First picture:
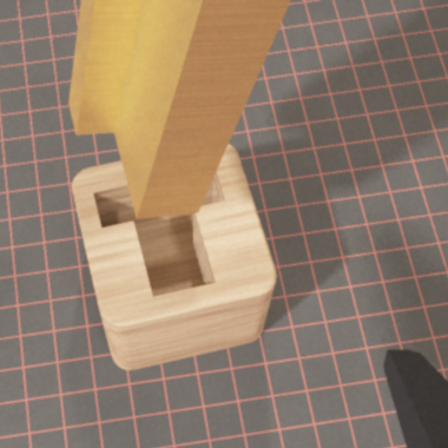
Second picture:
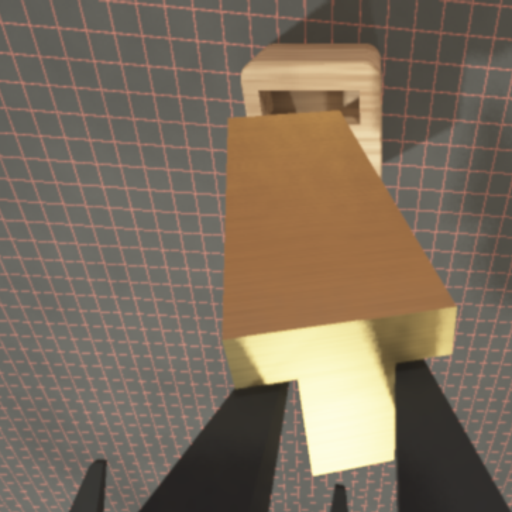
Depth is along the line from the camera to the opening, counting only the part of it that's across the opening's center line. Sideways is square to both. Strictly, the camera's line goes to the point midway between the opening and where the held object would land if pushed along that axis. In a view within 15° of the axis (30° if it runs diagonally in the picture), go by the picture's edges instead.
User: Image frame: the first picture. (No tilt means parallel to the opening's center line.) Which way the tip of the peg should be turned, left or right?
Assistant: It should be turned to the right.

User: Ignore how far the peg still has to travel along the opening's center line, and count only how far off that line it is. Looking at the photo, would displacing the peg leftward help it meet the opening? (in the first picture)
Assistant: No

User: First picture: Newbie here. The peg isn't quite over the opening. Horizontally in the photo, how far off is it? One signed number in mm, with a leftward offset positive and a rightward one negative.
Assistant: +4.4 mm

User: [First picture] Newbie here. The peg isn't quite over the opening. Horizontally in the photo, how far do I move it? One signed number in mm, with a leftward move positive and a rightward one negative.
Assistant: -4.4 mm

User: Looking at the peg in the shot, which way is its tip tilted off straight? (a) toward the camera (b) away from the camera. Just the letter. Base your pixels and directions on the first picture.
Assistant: a

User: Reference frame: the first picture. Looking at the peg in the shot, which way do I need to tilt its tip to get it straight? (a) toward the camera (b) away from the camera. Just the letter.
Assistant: b

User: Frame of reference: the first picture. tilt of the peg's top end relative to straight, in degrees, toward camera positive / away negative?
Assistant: -2.1°

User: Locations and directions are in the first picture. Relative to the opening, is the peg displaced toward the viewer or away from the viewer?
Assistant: Away from the viewer

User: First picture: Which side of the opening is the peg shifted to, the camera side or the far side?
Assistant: The far side, 2.1 mm.

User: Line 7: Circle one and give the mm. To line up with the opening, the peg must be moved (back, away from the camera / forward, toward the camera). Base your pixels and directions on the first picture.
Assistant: Forward, toward the camera, 2.1 mm
